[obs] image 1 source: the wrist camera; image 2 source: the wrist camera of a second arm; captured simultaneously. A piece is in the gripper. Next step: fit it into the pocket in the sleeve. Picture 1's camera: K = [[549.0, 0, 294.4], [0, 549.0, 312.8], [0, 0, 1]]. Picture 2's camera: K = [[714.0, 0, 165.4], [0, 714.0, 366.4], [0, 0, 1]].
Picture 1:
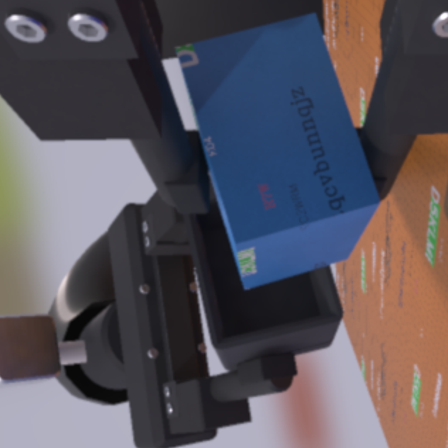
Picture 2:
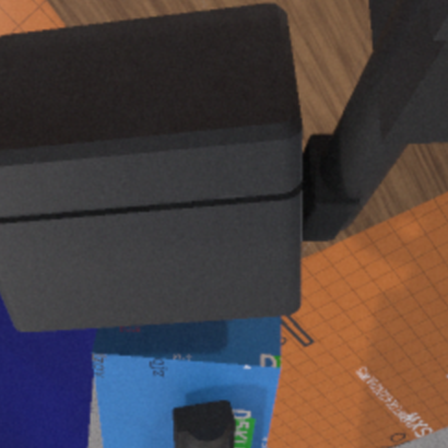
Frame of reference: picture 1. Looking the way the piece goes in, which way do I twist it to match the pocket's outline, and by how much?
Clockwise, 3°

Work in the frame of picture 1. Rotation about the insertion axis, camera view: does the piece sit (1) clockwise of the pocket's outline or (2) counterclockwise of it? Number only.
2

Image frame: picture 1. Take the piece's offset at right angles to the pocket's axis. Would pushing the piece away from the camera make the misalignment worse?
Yes

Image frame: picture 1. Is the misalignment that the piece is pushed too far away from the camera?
Yes

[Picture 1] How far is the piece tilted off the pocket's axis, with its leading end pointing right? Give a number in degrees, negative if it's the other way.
-1

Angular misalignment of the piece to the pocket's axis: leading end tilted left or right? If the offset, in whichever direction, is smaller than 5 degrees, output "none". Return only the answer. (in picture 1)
none

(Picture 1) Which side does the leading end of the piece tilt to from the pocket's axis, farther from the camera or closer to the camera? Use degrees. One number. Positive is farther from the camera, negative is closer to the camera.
8

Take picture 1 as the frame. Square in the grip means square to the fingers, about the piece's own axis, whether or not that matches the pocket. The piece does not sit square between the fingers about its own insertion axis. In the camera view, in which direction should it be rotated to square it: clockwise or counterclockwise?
Clockwise

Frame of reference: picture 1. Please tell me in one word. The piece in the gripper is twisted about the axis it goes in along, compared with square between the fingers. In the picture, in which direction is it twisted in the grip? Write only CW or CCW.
CCW
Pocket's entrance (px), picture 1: (259, 254)
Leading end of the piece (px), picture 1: (274, 203)
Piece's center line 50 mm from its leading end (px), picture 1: (276, 126)
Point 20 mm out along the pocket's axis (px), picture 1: (257, 231)
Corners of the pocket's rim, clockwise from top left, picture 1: (191, 200), (293, 178), (331, 311), (222, 337)
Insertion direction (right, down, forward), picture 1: [-0.03, 0.28, 0.96]
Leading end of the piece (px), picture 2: (190, 313)
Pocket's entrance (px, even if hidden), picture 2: (158, 249)
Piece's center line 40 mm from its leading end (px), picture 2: (187, 403)
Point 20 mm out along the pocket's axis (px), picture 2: (169, 309)
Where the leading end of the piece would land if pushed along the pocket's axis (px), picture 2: (177, 229)
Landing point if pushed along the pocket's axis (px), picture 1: (274, 240)

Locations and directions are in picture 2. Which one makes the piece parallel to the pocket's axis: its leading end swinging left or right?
Left

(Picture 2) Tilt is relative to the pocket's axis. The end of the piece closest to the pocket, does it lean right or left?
It leans right.

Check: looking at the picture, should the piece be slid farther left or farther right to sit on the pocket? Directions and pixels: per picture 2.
Farther left

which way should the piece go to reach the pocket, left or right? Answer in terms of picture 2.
left

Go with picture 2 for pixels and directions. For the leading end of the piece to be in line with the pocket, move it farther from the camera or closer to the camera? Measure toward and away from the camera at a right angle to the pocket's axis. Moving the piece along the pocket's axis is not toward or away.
Closer

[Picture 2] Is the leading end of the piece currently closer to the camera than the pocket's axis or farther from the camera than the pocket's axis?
Farther
